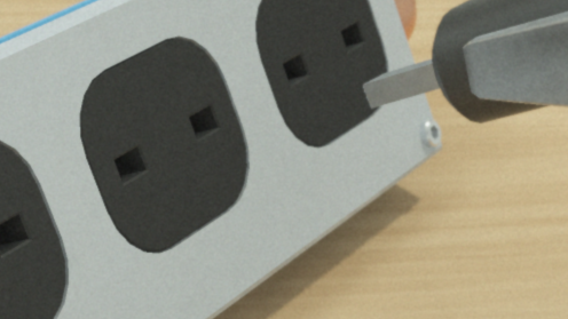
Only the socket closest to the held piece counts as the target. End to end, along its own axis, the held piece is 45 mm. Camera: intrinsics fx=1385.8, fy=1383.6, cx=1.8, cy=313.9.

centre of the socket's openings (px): (169, 142)
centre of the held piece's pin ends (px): (413, 71)
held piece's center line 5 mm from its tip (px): (438, 63)
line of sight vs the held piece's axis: 54.7 degrees
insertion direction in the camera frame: [-0.65, 0.09, 0.75]
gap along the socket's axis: 38.6 mm
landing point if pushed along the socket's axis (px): (231, 118)
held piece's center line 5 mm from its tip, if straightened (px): (440, 64)
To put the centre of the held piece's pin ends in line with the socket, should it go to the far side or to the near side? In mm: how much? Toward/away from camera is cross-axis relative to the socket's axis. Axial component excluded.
near side, 18.5 mm
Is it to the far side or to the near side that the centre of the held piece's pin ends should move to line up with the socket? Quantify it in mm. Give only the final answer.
near side, 18.5 mm
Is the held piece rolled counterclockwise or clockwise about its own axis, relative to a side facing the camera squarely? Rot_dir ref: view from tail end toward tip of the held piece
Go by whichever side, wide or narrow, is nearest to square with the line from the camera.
counterclockwise
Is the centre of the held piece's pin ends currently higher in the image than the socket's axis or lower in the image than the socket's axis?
higher
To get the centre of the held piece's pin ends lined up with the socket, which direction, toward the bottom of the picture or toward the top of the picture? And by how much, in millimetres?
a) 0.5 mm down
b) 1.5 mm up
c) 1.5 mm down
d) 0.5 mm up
c
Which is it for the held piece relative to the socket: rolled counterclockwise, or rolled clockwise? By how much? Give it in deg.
clockwise, 1.9 degrees
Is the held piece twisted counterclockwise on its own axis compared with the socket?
no
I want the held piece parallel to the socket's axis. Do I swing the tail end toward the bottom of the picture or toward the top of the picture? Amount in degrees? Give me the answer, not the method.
down, 2.0 degrees
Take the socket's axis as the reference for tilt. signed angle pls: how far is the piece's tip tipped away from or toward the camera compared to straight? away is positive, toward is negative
+4.3°
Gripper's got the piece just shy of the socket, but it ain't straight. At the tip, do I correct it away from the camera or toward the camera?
Toward
